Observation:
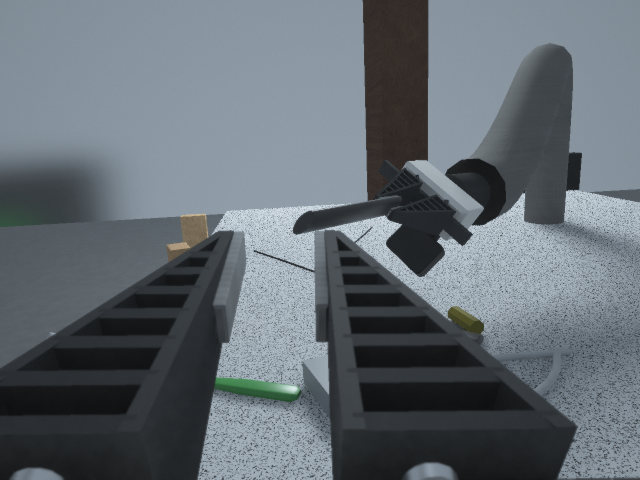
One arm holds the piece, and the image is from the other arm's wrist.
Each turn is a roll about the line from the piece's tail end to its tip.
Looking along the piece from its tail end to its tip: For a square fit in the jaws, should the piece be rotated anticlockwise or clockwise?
clockwise
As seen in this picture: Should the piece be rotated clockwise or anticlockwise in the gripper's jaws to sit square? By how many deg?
15° anticlockwise
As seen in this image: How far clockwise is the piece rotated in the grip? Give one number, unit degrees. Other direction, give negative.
+15
